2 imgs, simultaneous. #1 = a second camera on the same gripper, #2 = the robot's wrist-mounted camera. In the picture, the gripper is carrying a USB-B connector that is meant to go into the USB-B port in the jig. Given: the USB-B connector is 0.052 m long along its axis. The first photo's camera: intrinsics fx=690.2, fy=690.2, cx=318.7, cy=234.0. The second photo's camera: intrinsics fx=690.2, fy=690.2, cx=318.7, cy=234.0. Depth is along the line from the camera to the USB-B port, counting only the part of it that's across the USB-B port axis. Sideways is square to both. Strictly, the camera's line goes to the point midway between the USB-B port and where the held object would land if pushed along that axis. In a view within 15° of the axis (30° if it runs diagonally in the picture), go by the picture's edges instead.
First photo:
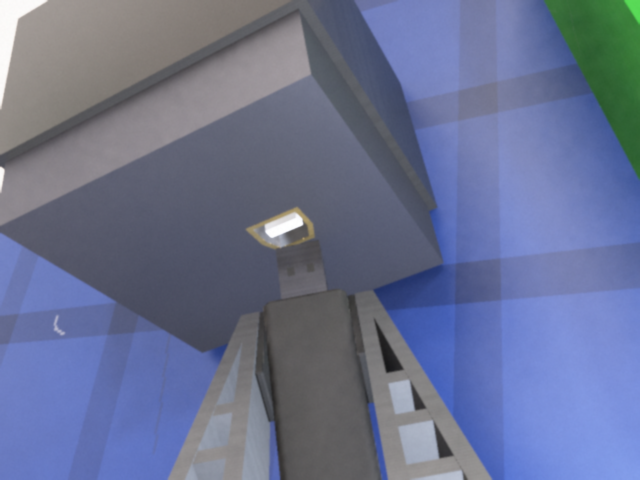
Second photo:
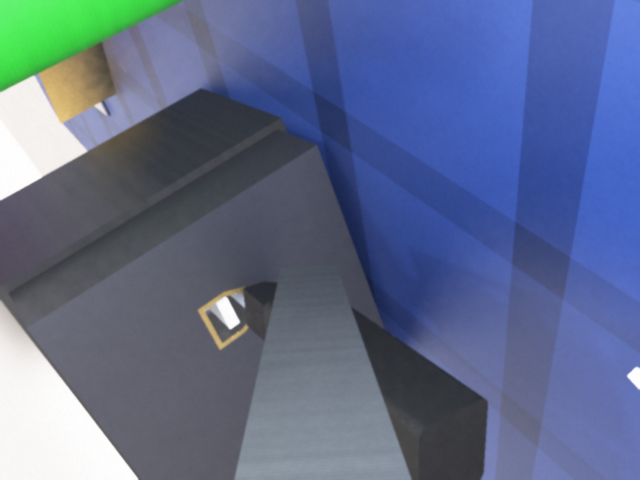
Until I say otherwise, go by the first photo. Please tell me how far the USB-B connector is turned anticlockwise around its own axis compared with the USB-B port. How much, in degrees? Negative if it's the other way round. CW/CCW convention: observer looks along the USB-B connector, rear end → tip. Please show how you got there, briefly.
Across its tip, its midline runs from [279, 258] to [321, 250]
Matched to the USB-B port, that would run from [281, 261] to [319, 246]
So it's rolled about 18° clockwise
Answer: -18
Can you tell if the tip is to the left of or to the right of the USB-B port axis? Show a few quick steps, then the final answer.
Tip at [300, 254], USB-B port at [284, 231]
Gap along the axis ≈ 1.4 mm
Pushed straight in, it lands at [299, 248]
Its miss has a component of 12.5 px to the right
Scale that way ≈ 5.48 px/mm
Offset = 12.5 / 5.48 = 2.3 mm
Answer: right
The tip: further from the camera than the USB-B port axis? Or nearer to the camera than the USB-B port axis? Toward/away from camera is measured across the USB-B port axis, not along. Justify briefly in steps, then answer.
The first photo: tip at [300, 254], USB-B port at [284, 231]
The second photo: tip at [261, 300], USB-B port at [230, 315]
Let g be the gap along the axis, d the offset away from the first photo's camera, and s the offset to the right in the first photo
s ≈ 2.3 mm
In the first photo it looks 4.5 mm out along the axis: 0.81 g + 0.59 d - 0.01 s = 4.5
In the second photo it looks -5.9 mm across the axis (down is positive): -0.77 d - 0.64 s = -5.9
Solving: g = 1.4 mm, d = 5.8 mm
Answer: further
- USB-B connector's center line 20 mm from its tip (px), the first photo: [314, 351]
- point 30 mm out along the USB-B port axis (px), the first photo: [304, 387]
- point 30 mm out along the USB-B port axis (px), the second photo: [316, 394]
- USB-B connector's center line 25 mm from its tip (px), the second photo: [335, 361]
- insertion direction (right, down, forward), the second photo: [-0.55, -0.32, 0.78]
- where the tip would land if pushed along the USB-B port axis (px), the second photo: [257, 297]
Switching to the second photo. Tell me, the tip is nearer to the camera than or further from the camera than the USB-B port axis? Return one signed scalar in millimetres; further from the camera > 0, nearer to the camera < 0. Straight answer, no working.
2.2
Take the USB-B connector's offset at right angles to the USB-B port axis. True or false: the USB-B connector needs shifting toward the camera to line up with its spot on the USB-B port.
True
